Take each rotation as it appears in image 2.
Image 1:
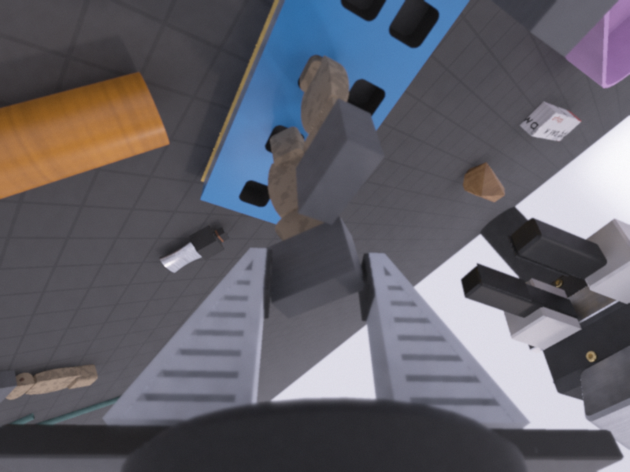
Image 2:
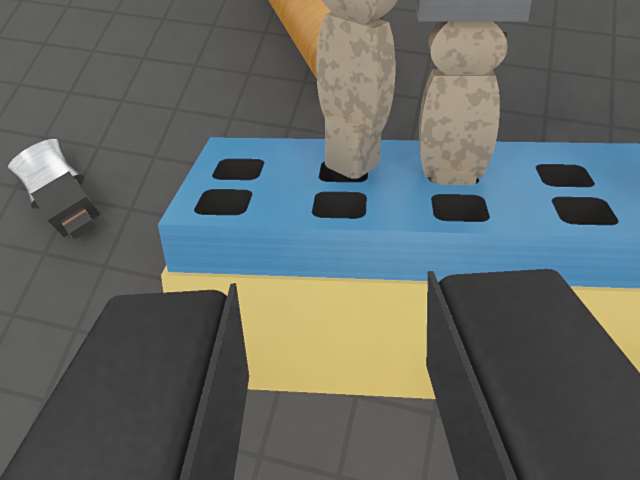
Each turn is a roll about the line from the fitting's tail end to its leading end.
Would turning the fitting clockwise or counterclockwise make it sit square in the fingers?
clockwise
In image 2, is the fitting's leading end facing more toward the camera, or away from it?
away
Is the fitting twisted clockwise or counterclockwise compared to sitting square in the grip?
counterclockwise
